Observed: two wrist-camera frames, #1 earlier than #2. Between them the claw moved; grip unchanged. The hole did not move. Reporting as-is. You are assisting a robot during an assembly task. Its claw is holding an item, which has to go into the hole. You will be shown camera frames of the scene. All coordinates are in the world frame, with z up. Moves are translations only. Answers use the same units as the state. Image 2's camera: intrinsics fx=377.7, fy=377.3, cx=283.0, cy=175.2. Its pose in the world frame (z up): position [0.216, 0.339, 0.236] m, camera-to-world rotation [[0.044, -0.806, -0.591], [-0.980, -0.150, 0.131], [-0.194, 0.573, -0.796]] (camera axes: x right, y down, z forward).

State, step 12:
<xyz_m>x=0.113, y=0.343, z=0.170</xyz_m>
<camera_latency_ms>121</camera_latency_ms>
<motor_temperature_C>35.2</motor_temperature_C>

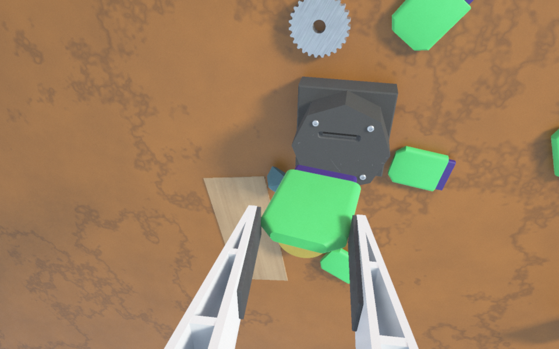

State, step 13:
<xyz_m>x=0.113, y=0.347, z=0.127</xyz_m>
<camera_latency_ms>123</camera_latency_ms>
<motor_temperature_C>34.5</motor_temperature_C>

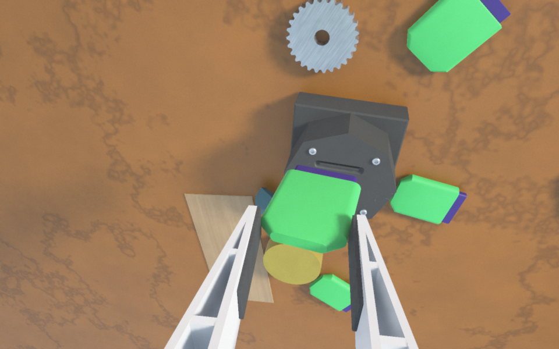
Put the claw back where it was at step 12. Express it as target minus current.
x=0.000, y=-0.004, z=0.043

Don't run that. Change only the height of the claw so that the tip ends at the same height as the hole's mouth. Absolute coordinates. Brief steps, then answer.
Now at x=0.113, y=0.347, z=0.127
Move by x=0.000, y=0.000, z=-0.044
x: 0.113 + 0.000 = 0.113
y: 0.347 + 0.000 = 0.347
z: 0.127 - 0.044 = 0.083
Answer: x=0.113, y=0.347, z=0.083
